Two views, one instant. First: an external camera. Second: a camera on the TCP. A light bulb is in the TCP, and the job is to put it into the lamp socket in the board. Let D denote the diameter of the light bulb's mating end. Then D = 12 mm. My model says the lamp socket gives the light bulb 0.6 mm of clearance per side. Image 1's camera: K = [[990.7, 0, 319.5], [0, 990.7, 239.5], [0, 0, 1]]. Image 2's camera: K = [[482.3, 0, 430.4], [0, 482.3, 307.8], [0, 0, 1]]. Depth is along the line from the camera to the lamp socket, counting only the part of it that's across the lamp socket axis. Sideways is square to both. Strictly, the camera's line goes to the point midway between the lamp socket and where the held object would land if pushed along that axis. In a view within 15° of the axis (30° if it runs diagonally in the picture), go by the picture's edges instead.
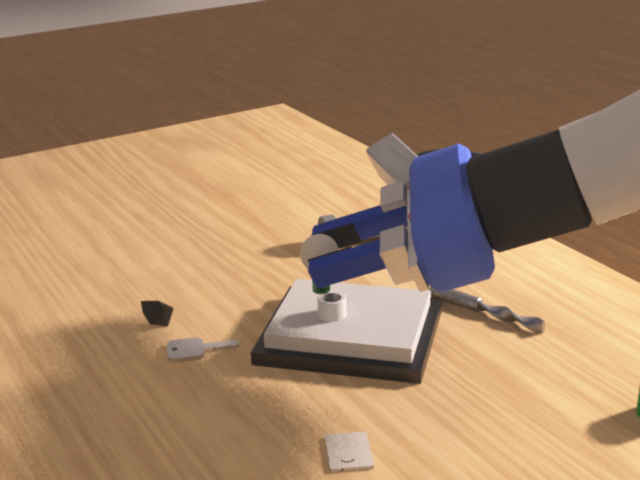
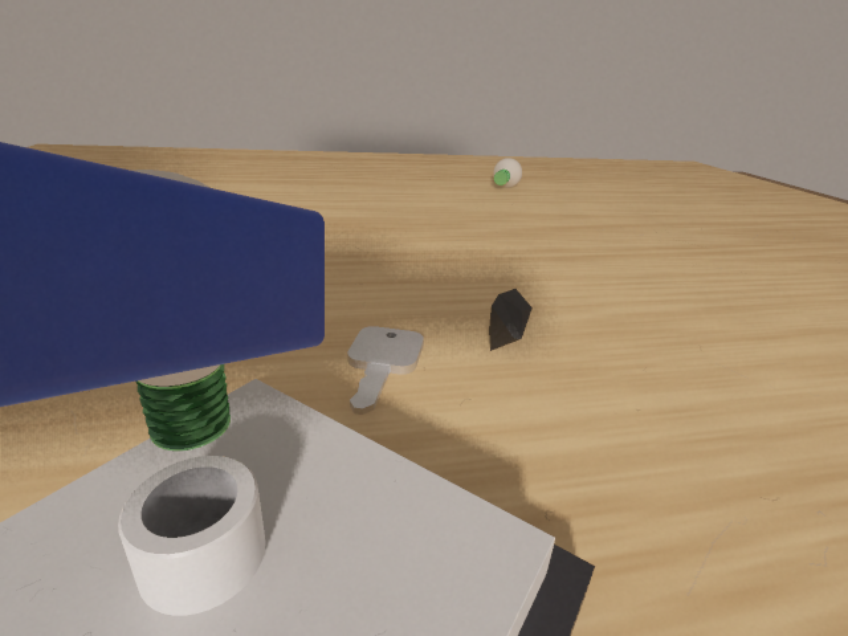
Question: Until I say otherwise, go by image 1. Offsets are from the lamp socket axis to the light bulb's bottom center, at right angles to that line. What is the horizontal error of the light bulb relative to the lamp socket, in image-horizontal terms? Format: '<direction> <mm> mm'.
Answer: left 6.5 mm
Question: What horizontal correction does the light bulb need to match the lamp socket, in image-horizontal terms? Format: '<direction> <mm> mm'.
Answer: right 6.5 mm
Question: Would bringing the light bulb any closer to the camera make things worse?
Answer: Yes
